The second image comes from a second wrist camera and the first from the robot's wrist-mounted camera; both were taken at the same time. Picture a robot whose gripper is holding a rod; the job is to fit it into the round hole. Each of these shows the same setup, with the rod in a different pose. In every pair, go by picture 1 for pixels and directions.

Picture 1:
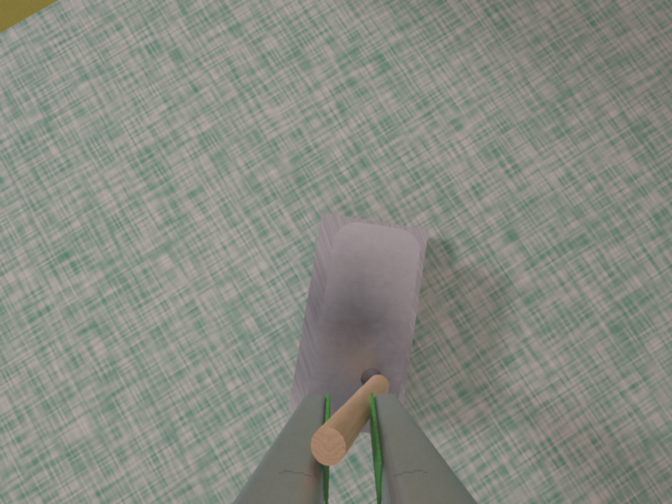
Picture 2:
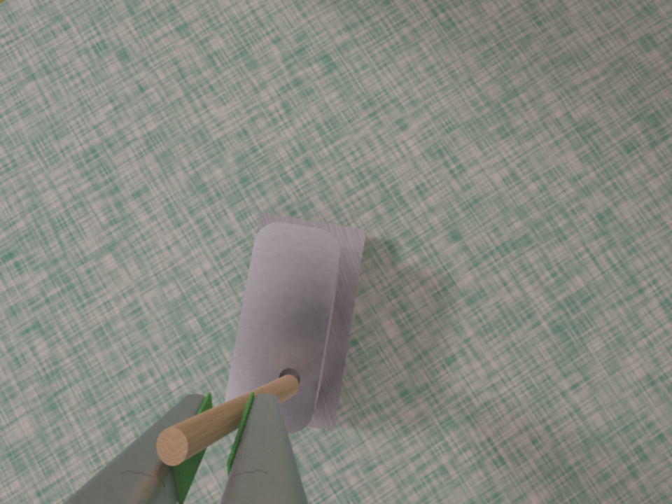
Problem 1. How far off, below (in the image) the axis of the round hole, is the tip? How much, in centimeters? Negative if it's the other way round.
-0.04
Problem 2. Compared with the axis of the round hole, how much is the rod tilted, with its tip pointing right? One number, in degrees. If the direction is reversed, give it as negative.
14
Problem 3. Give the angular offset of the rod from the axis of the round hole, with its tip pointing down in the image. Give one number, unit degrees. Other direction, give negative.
1
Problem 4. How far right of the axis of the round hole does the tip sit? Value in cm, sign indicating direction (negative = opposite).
0.13
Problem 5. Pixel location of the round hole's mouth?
(371, 379)
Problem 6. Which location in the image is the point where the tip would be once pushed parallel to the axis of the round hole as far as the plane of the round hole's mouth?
(375, 378)

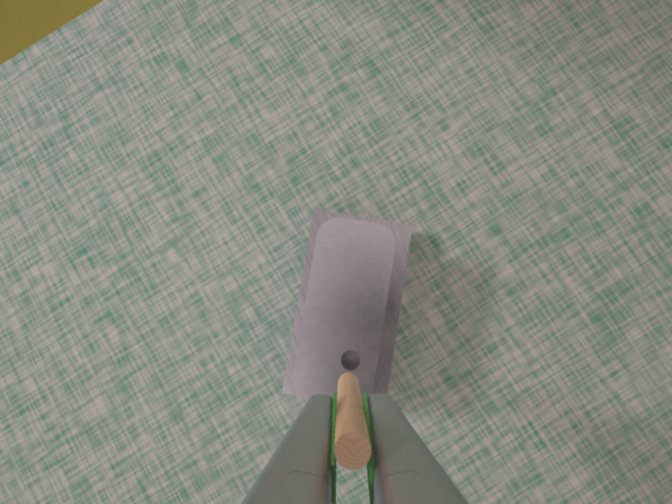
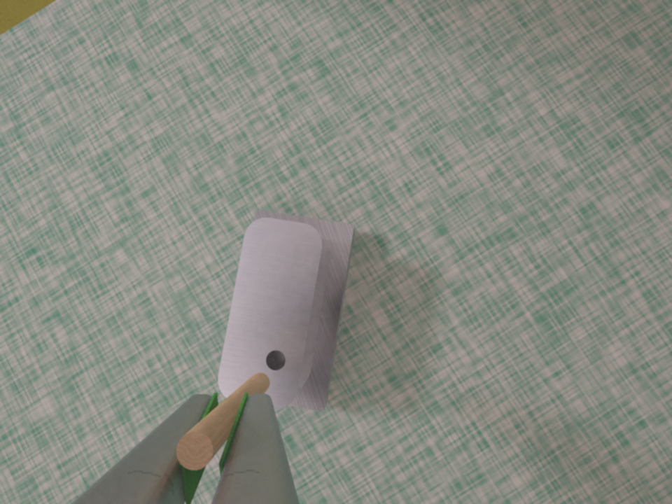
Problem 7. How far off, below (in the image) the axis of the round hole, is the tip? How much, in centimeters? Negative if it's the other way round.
0.32
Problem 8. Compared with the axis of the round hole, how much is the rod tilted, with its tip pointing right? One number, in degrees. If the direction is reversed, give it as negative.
-3
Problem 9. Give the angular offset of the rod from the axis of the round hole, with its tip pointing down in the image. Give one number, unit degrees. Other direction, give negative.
0
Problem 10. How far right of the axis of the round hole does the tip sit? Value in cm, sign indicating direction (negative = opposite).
0.00
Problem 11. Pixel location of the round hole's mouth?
(350, 360)
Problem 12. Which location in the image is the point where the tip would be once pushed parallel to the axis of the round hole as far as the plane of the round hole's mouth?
(350, 369)

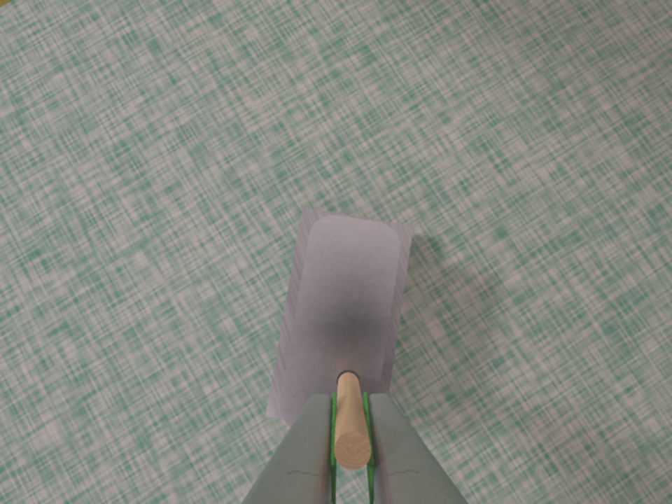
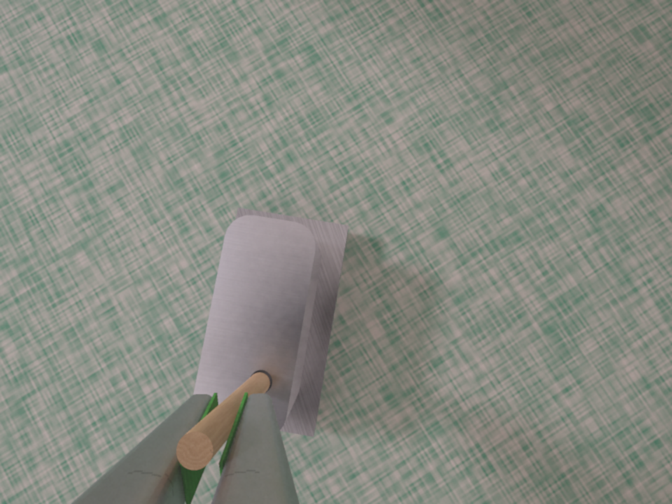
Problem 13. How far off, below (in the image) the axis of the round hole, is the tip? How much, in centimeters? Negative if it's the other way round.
0.00
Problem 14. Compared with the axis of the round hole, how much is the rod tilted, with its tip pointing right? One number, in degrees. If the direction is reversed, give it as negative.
0
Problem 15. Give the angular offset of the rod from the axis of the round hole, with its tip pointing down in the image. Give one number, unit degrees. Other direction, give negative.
-1
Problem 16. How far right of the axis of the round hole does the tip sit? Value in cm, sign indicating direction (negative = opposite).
0.00
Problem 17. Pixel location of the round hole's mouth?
(348, 381)
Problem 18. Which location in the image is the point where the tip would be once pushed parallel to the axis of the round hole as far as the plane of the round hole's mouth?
(348, 381)

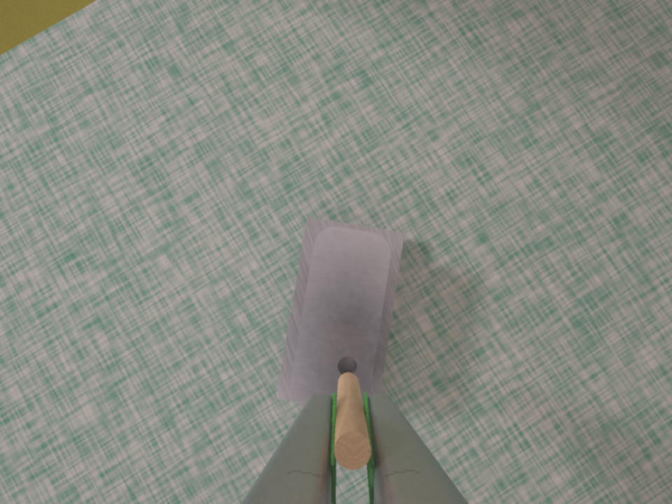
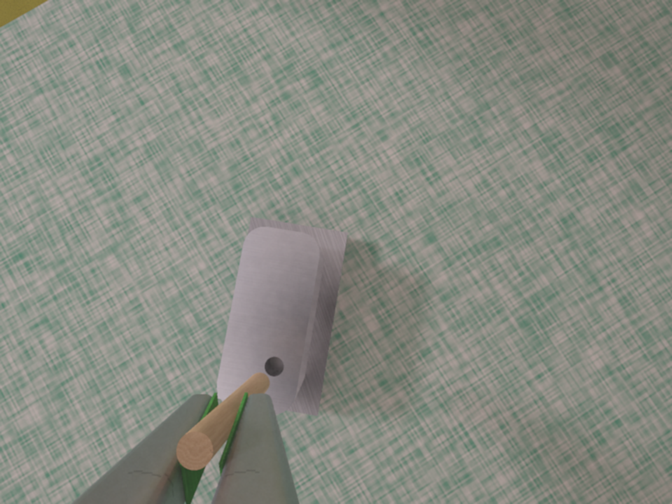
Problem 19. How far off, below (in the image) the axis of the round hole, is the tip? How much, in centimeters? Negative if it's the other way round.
0.04
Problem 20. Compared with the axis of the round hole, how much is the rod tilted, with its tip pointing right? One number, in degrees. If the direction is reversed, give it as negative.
0
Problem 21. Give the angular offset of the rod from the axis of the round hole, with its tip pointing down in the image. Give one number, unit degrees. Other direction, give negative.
0
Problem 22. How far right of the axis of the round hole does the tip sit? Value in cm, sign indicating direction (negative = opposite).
0.00
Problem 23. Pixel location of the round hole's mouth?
(347, 366)
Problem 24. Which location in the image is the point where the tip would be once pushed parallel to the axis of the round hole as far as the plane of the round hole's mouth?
(347, 367)

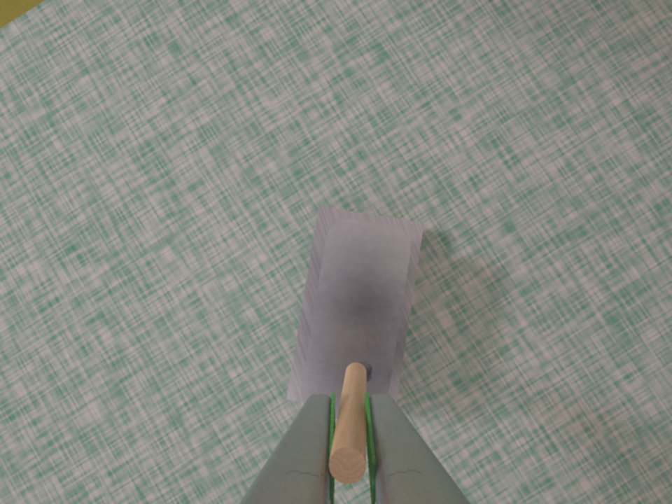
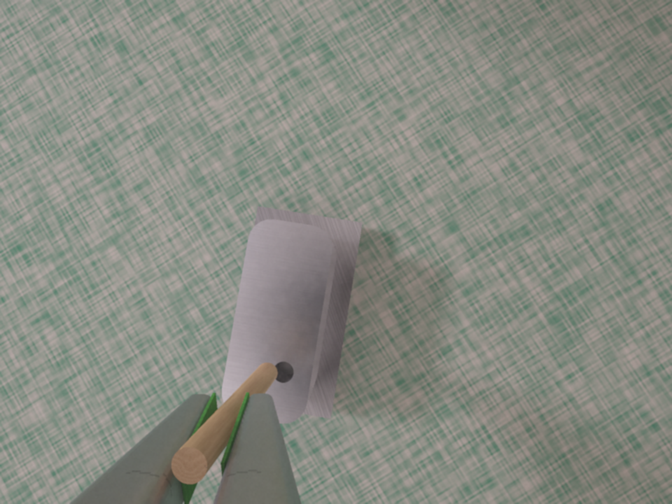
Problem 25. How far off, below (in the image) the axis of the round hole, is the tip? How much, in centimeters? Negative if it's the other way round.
-0.33
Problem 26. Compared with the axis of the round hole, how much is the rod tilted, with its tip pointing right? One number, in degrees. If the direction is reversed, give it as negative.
2
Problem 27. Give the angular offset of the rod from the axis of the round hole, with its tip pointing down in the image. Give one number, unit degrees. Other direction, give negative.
-3
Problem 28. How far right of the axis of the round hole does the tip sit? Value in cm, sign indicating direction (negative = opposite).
-0.23
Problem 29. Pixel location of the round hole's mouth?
(362, 372)
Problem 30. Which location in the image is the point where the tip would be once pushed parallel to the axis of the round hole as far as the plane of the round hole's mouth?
(355, 362)

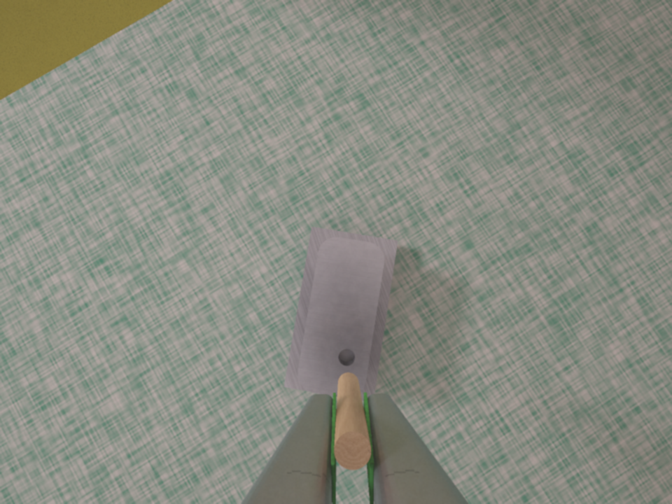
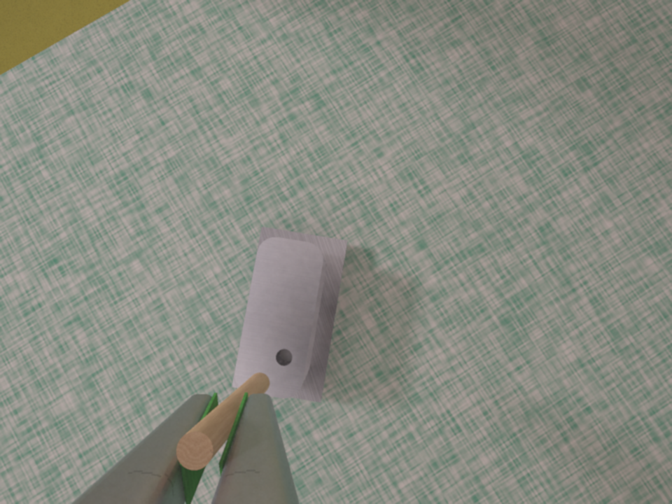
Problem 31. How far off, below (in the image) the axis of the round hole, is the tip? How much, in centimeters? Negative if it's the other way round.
0.00
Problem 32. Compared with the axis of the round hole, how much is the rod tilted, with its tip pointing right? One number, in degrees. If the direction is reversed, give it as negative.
0
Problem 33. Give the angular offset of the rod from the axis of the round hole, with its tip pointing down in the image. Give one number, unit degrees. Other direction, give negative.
0
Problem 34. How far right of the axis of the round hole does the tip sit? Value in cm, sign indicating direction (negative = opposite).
0.00
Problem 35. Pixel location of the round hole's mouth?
(346, 357)
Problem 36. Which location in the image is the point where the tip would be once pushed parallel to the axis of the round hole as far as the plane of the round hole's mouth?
(346, 357)
